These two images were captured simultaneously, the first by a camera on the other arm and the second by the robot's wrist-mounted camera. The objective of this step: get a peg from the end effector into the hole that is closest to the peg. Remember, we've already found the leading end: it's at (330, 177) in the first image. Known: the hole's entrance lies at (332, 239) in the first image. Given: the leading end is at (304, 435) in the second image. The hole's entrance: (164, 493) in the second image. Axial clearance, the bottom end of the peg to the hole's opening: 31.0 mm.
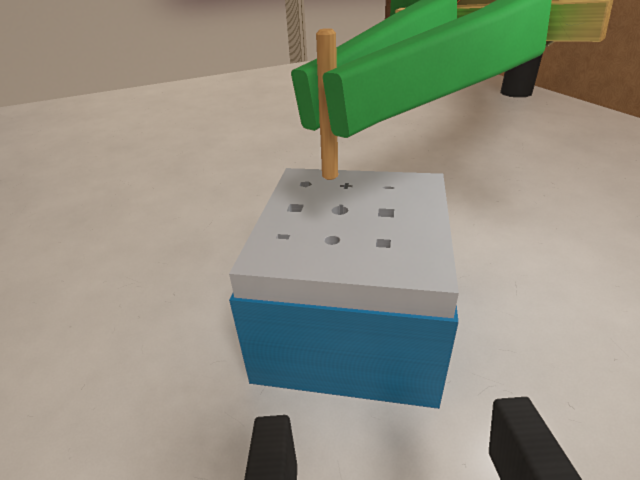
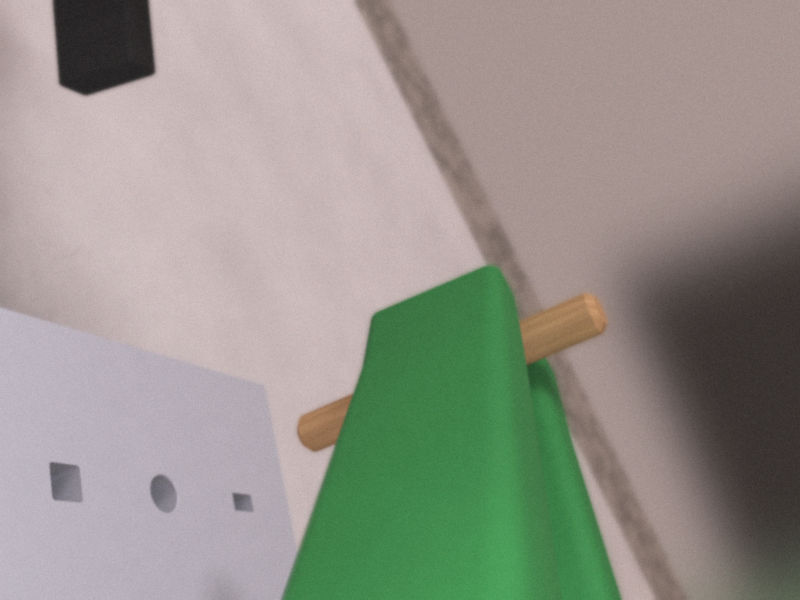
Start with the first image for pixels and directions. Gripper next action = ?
It's lined up and straight, so guide it straight in.
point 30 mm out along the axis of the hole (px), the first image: (330, 179)
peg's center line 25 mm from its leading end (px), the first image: (328, 116)
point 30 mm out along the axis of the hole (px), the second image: (300, 437)
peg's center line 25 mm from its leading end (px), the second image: (432, 381)
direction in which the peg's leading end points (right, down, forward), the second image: [-0.84, 0.39, 0.36]
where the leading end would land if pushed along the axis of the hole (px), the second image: (164, 493)
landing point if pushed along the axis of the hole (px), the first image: (332, 239)
